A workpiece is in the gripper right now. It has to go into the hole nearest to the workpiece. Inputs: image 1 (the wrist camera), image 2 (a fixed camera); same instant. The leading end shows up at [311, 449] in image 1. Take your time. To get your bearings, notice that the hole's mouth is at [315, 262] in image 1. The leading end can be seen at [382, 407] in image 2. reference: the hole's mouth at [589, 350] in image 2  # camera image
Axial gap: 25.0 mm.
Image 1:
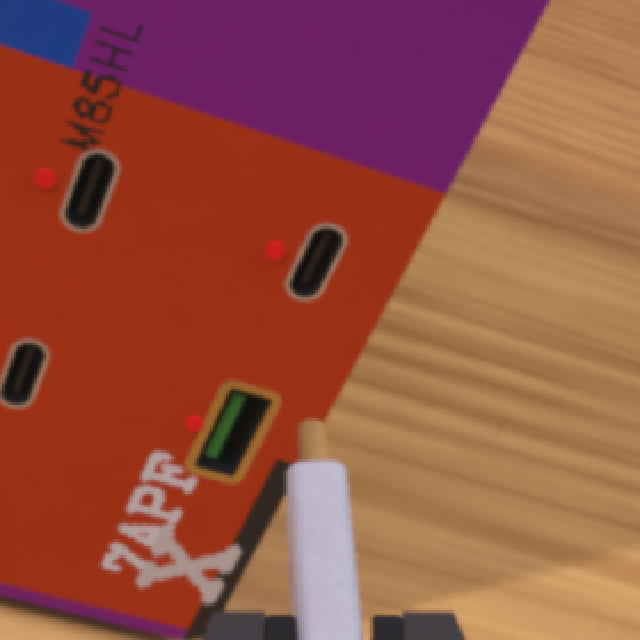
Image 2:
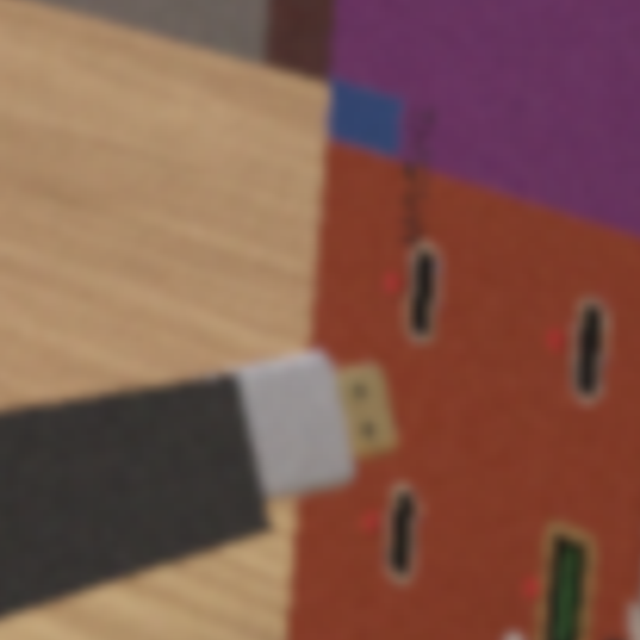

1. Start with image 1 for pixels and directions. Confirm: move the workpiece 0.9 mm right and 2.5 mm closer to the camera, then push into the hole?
No. Tilt the workpiece's rear end 2 degrees left and 3 degrees closer to the camera, pivoting on its leading end. Turn it 22 degrees clockwise, as seen from its rear end. Then make that move, and push it straight in.
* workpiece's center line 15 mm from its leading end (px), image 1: [321, 574]
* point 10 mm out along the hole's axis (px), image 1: [317, 325]
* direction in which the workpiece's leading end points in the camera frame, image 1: [-0.06, -0.74, 0.67]
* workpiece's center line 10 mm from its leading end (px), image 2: [300, 425]
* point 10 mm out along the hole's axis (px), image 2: [508, 362]
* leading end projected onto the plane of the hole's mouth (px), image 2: [587, 378]
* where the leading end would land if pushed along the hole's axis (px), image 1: [307, 282]
